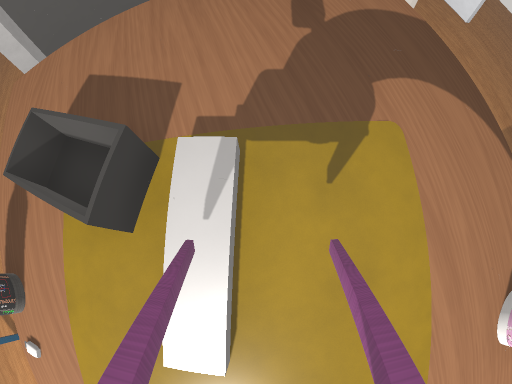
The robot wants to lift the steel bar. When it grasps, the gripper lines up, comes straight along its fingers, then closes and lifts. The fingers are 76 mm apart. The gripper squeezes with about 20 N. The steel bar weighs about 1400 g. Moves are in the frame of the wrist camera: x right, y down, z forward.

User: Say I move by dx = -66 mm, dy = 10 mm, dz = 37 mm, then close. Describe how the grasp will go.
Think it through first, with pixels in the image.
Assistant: Open fingertips: (126, 243) and (220, 248)
Their height above the table: 8 mm
Way in: a finger hits the steel bar at (219, 274).
Answer: A finger hits the steel bar on the way in.

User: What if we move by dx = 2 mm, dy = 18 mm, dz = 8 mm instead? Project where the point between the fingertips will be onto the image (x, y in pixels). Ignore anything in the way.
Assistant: (264, 272)

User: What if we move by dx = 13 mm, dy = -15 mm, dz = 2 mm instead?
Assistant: (285, 218)

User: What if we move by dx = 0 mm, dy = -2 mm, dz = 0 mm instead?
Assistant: (261, 243)

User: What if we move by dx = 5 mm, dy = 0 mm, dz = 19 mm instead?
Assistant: (269, 239)
